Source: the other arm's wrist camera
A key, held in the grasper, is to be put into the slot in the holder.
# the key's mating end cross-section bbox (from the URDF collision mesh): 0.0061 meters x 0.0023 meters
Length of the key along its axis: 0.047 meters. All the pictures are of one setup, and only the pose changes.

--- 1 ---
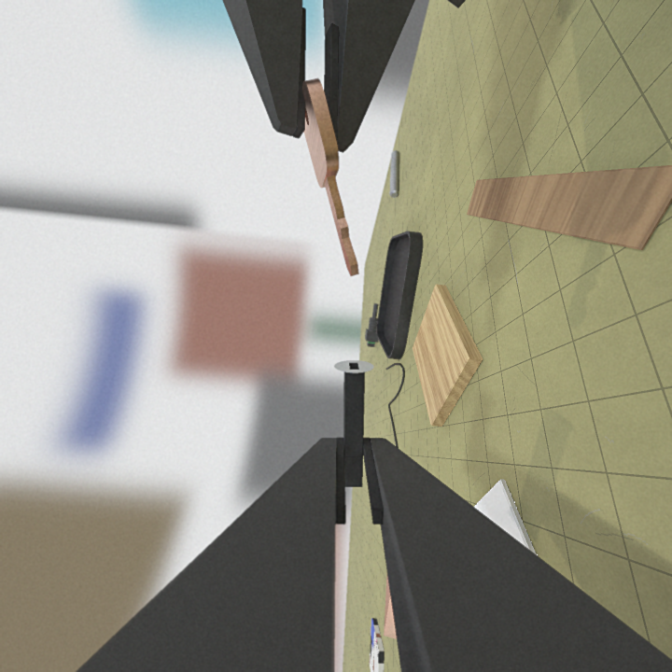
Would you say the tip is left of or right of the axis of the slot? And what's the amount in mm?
left, 0.1 mm

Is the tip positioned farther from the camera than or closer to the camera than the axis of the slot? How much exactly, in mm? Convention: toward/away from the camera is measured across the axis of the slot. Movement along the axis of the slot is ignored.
farther, 3.4 mm

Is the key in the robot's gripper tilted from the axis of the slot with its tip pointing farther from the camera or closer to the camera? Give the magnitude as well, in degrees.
farther, 2°

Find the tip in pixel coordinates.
(354, 275)

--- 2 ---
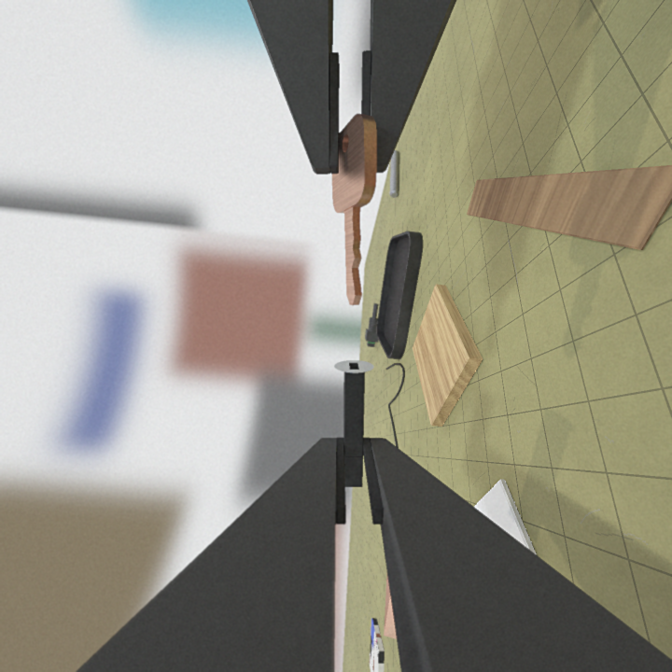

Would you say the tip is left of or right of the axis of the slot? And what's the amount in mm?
left, 0.1 mm

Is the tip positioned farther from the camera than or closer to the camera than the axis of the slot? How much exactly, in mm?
farther, 2.2 mm

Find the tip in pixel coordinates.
(354, 305)

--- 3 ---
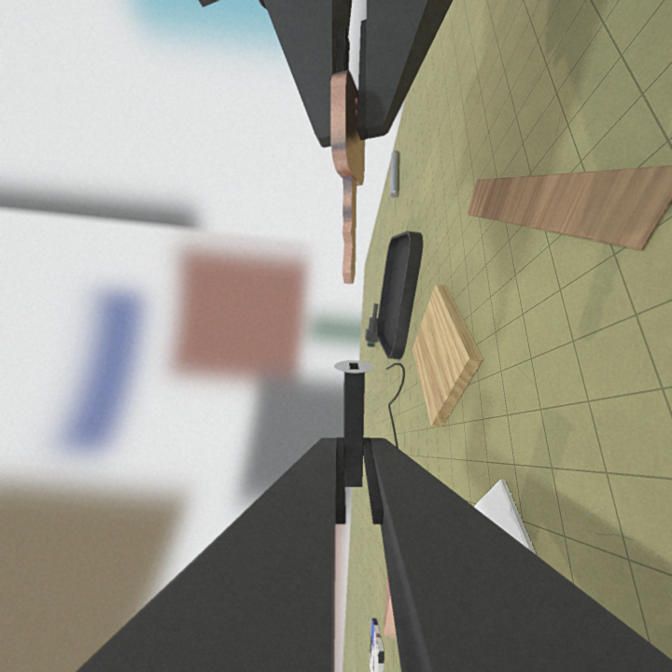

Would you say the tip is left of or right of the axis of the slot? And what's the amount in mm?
left, 1.8 mm

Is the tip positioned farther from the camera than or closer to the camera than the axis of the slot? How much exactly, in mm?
closer, 1.6 mm

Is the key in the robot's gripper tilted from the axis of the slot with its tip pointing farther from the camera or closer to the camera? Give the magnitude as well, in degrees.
0°

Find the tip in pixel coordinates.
(348, 283)

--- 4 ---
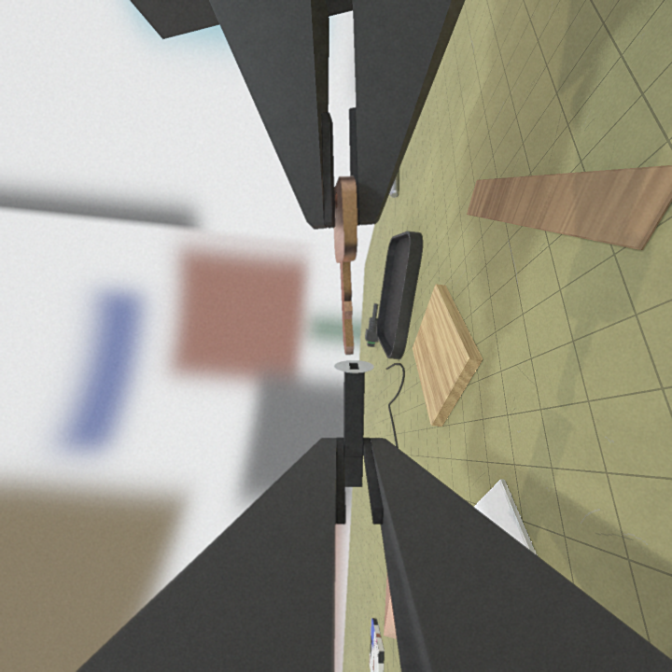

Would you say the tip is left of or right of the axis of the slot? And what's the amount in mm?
left, 1.5 mm

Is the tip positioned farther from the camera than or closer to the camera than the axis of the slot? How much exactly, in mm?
closer, 0.6 mm

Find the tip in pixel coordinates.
(349, 354)

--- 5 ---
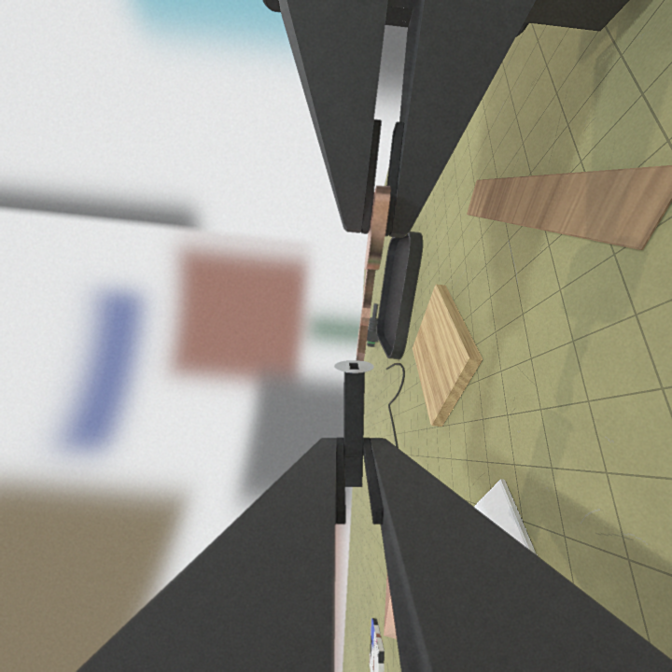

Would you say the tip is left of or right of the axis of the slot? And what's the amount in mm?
right, 1.7 mm

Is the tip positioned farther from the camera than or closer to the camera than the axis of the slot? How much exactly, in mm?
closer, 0.2 mm

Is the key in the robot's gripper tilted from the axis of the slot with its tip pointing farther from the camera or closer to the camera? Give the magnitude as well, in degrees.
closer, 1°

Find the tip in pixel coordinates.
(359, 360)

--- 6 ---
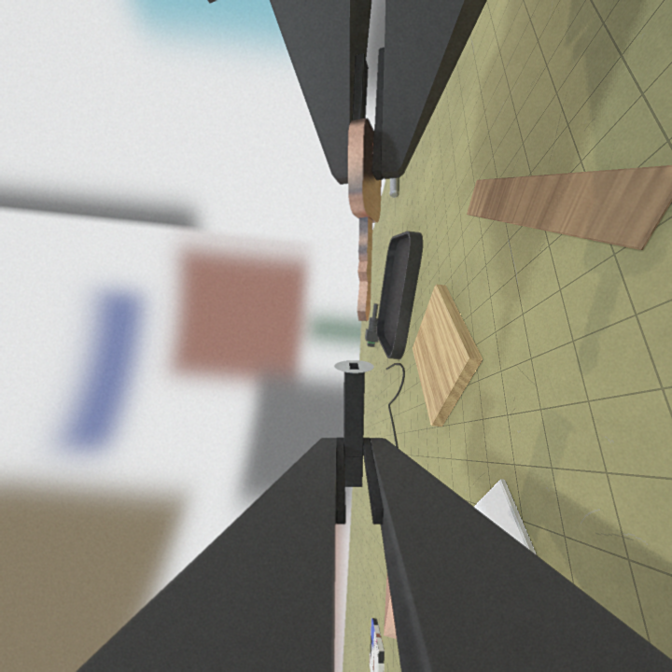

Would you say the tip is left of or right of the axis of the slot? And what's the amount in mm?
right, 2.6 mm

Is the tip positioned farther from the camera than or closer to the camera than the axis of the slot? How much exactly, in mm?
closer, 3.5 mm

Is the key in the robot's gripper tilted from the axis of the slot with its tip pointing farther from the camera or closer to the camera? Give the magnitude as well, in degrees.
0°

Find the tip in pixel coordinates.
(363, 320)
